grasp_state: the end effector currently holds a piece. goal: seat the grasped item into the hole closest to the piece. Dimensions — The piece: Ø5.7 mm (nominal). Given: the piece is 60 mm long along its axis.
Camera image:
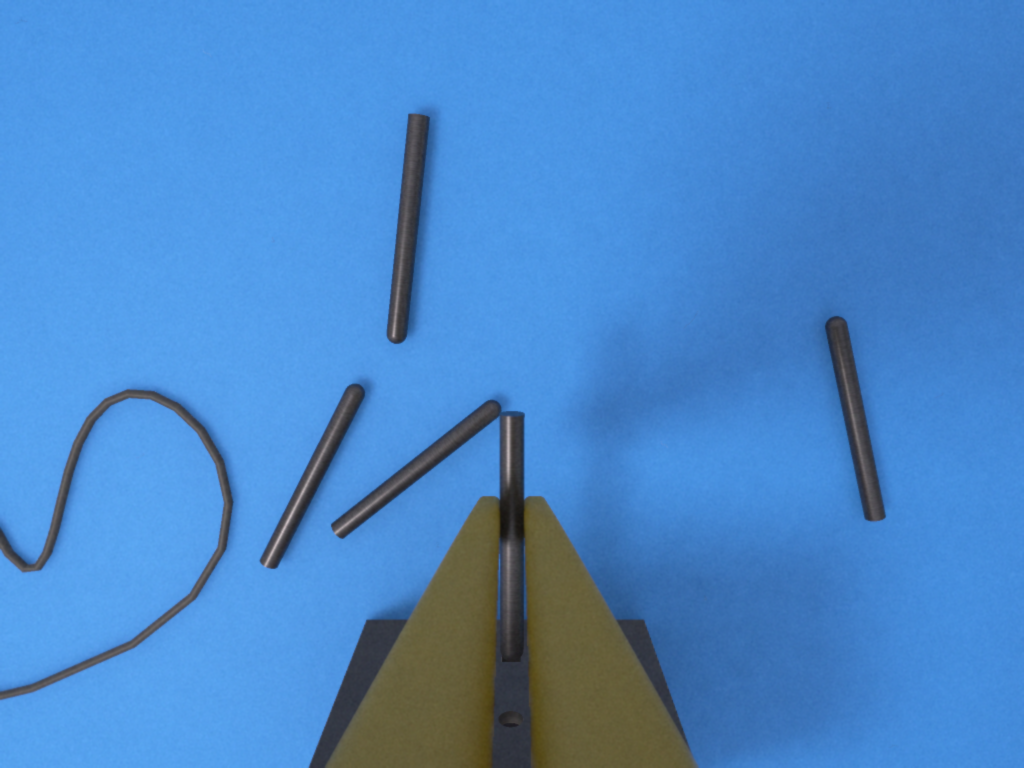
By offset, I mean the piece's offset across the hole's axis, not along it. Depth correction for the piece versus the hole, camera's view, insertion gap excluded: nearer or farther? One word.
nearer
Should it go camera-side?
Yes.
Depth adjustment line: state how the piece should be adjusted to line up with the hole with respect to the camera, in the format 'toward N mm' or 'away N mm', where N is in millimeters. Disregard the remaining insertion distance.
toward 4 mm
